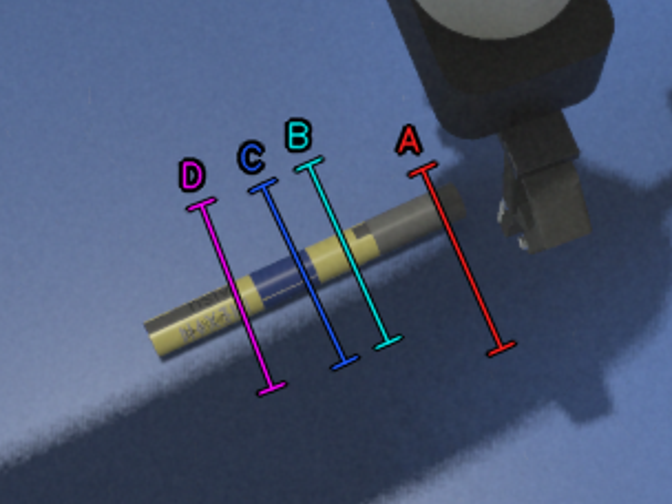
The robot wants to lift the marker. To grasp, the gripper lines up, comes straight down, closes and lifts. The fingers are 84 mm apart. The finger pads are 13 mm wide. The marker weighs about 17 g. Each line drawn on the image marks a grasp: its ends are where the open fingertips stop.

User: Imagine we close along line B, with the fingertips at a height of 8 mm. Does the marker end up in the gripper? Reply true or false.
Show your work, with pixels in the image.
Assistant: Open fingertips: (308, 164) and (388, 342)
Way in: clear.
The fingers overlap it by 9 mm from their tips.
Width at the pads: 16 mm
Once gripped, the pads press on it head-on.
Weight: about 17 g
Center of mass: (306, 269), 19 mm horizontally from the middle of where it's gripped
The pads can hold that.
Answer: true
